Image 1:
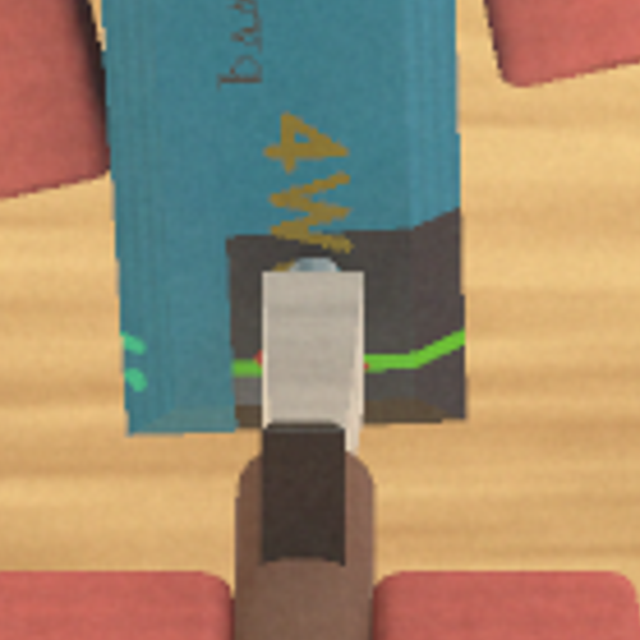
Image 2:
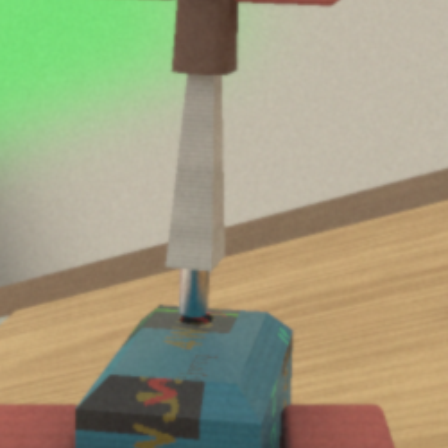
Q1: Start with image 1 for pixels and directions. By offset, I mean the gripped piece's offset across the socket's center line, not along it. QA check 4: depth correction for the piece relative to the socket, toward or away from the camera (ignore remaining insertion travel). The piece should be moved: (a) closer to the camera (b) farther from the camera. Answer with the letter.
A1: b
